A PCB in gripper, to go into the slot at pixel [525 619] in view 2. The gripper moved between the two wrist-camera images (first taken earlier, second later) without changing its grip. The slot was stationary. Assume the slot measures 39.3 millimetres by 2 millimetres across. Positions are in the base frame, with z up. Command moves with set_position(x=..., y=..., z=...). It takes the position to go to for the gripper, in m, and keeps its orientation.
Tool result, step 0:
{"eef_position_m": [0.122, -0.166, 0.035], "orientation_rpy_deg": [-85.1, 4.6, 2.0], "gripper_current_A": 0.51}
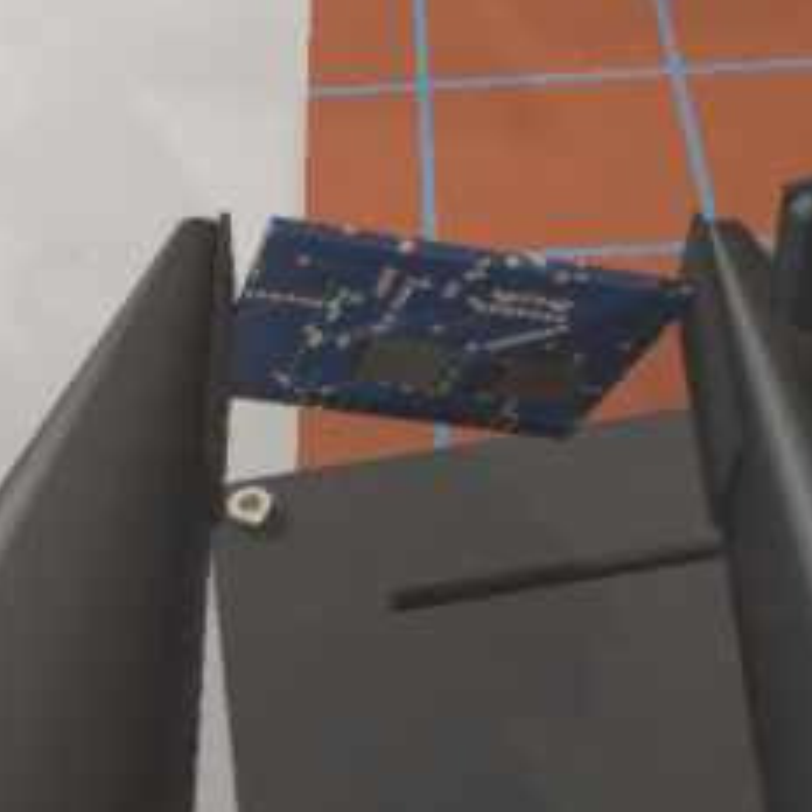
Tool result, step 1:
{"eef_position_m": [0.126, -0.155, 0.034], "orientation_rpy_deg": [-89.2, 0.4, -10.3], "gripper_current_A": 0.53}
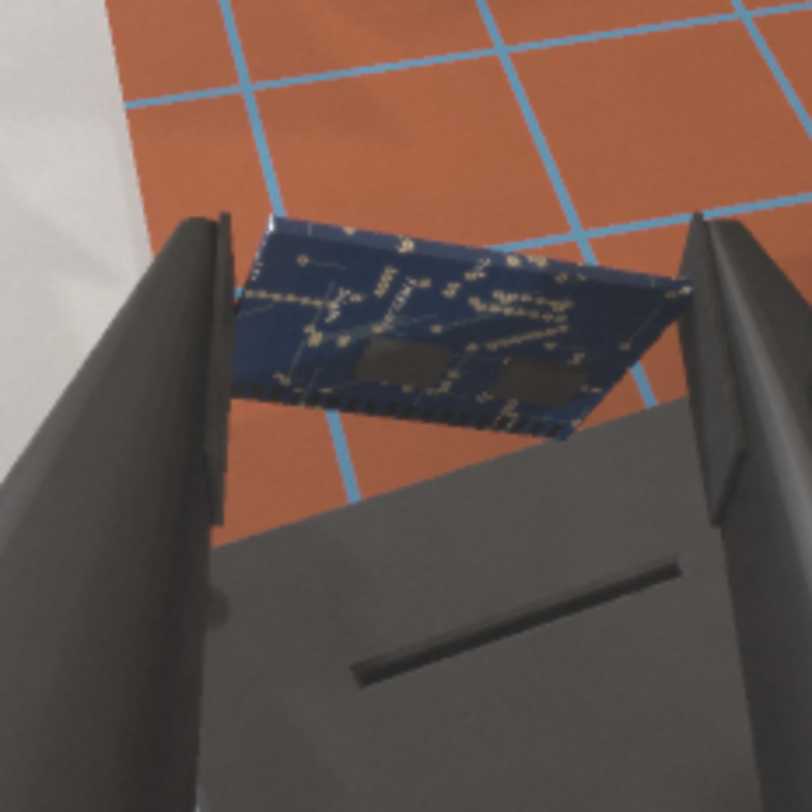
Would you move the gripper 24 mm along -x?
set_position(x=0.102, y=-0.155, z=0.034)
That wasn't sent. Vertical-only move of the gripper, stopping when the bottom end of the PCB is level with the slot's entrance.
set_position(x=0.126, y=-0.155, z=0.010)
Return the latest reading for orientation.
[-89.2, 0.4, -10.3]
